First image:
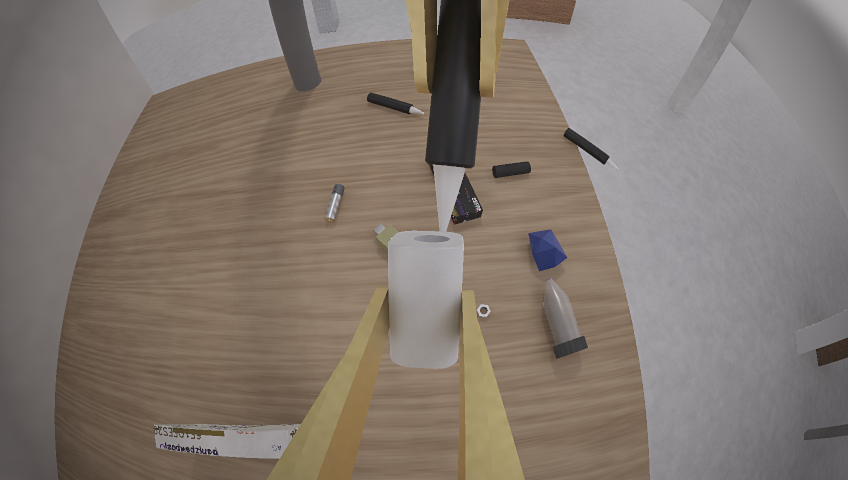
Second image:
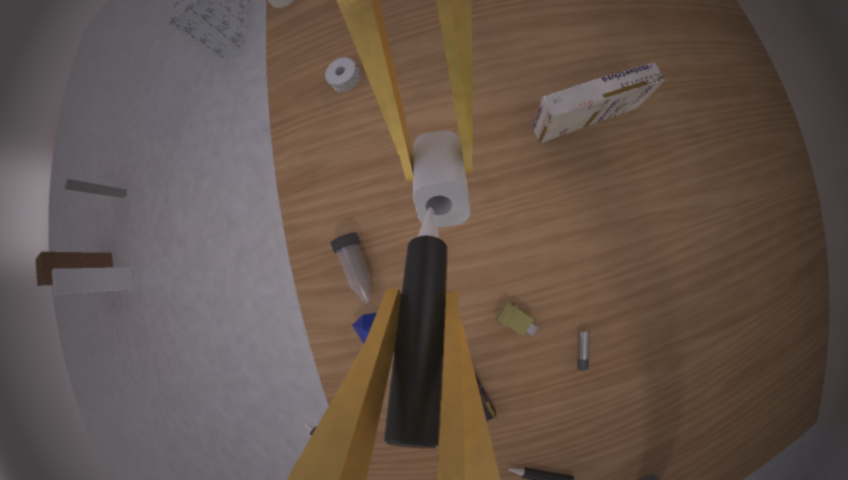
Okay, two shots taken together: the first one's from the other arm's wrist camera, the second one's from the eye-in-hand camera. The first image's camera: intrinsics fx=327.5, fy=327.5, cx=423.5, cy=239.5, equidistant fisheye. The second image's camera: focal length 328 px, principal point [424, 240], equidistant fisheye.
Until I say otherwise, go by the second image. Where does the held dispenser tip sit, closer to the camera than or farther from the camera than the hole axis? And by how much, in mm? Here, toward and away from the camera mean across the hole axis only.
closer, 0.8 mm
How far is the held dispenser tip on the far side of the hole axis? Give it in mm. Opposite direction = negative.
-0.8
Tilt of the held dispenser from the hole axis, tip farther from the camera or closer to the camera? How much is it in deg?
0 deg
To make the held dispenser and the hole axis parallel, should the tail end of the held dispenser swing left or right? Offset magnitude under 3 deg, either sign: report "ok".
right
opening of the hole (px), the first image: [431, 238]
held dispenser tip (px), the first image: [442, 231]
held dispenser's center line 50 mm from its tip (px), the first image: [457, 84]
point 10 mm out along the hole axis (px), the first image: [432, 209]
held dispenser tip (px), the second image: [430, 209]
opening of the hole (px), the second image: [438, 205]
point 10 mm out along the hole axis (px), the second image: [439, 221]
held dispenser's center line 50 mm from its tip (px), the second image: [422, 307]
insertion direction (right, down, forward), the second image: [-0.01, -0.76, 0.65]
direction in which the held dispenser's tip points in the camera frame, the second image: [0.07, -0.76, 0.64]
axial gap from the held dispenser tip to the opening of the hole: 2.8 mm
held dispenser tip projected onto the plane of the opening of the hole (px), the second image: [430, 204]
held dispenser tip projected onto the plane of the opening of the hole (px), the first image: [442, 239]
